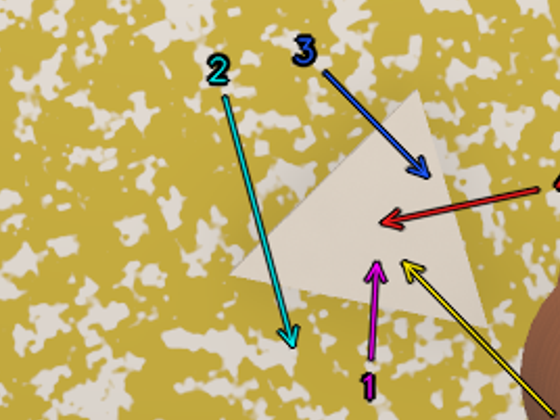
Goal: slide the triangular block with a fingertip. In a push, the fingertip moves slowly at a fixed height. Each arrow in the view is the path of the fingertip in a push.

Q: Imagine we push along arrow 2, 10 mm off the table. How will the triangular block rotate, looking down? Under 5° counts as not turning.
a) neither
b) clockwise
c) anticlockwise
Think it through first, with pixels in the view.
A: The push goes from (225, 97) to (292, 345).
In the view, it goes mostly down.
The center of mass is at (377, 228).
The push's line passes left of the center of mass.
Pushing down, left of the center of mass, turns it counterclockwise.
Answer: c
